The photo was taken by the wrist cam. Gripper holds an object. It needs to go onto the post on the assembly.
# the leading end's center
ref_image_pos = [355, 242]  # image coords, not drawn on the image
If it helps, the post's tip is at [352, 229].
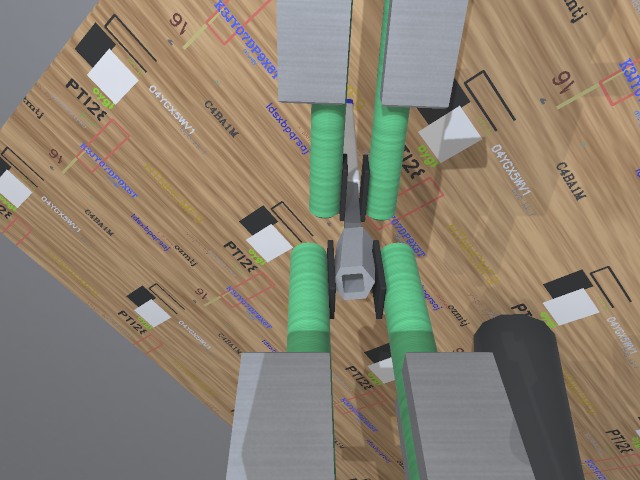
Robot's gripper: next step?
Tilt the object's back end 3° right and 9° to the far side, pivoting on its leading end. Turn it 10° clockwise, as seen from its back end. Move the object 0.7 mm left and 4.6 mm to the far side. Then guide it straight on.
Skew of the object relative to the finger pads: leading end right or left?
Right
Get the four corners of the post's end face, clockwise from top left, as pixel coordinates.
[345, 222], [361, 223], [359, 236], [344, 235]
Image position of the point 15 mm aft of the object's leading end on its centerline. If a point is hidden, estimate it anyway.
[354, 261]
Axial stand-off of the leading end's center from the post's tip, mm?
15.3 mm
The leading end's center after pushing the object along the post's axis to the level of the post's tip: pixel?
[353, 219]
